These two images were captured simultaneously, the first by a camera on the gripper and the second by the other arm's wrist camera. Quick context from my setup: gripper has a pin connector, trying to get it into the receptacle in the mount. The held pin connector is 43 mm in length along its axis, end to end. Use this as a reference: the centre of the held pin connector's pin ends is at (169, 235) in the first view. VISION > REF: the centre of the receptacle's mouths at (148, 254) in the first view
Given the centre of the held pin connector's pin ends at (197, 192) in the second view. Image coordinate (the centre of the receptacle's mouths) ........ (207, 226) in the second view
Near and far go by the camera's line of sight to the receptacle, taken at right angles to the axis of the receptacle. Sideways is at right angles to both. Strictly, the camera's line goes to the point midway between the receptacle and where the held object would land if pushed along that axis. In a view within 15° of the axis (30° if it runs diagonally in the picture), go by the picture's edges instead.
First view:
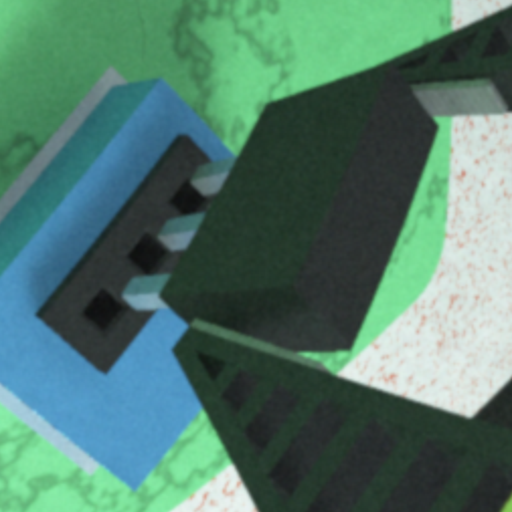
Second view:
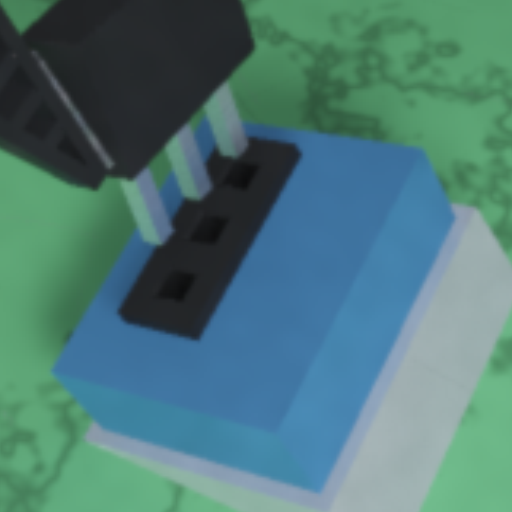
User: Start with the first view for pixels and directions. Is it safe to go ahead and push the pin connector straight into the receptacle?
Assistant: No. Tilt the pin connector's rear end 12.0 degrees down in the image and 6.5 degrees towards the camera, pivoting on its tip. Move the pin connector 3.7 mm down in the image. Then guide it straight in.
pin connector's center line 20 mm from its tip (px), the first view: (253, 220)
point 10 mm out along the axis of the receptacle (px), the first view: (178, 260)
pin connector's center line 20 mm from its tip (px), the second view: (162, 97)
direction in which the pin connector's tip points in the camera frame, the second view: [0.25, 0.77, 0.59]
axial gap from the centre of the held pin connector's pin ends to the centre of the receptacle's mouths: 5.0 mm
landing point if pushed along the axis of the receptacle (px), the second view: (209, 209)
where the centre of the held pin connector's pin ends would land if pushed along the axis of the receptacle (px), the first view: (155, 232)
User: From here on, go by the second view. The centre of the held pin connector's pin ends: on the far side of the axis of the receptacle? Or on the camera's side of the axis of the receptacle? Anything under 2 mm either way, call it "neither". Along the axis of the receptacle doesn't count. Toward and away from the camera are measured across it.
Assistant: far side
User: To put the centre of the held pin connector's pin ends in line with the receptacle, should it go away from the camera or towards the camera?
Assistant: towards
